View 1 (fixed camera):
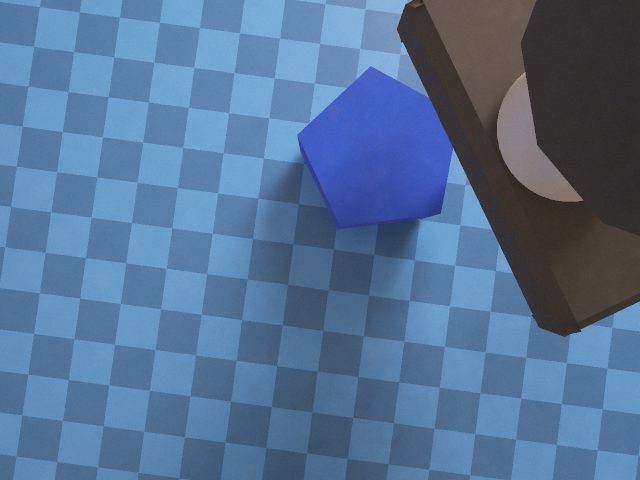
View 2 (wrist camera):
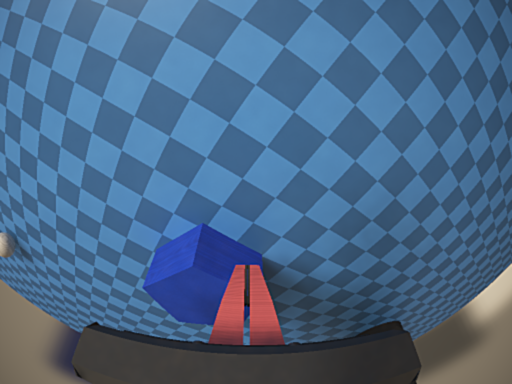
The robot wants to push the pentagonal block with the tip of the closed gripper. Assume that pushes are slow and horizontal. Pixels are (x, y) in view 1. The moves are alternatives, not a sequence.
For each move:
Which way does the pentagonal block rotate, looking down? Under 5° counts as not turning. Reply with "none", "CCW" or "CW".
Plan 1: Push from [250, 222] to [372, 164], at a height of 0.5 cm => none
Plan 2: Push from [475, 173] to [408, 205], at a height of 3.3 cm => CW
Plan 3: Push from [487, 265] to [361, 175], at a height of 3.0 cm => CW
